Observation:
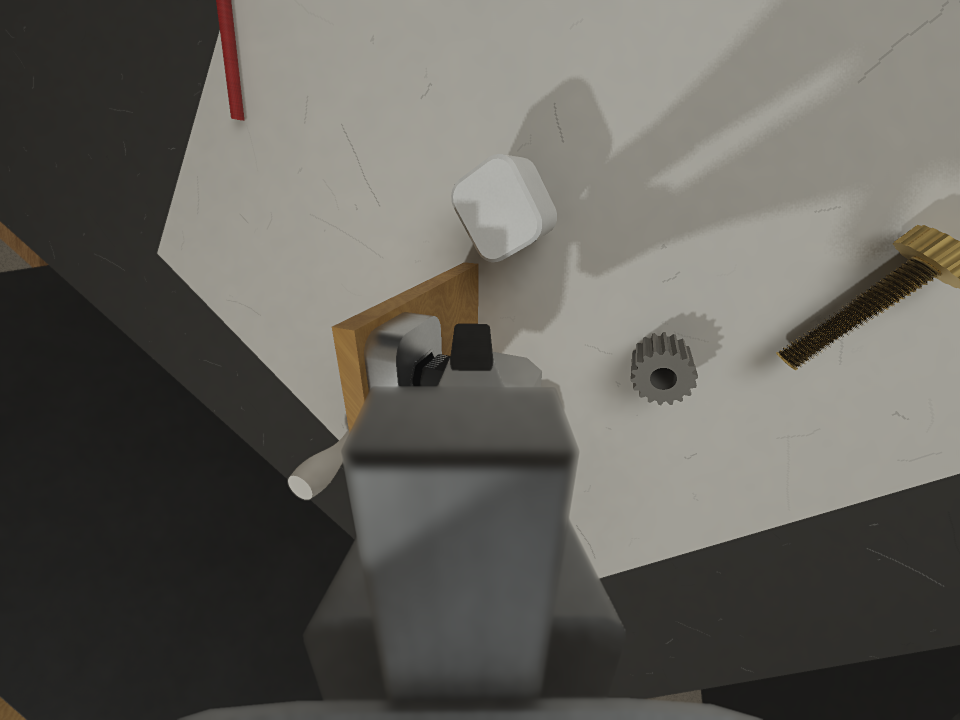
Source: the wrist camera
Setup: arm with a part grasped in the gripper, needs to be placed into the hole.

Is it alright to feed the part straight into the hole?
Yes. It's lined up and straight, so push it straight in.
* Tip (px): (431, 373)
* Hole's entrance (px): (424, 372)
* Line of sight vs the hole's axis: 63.9°
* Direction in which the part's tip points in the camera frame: [-0.93, -0.17, 0.31]
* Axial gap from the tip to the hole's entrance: 3 mm
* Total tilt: 0.4°
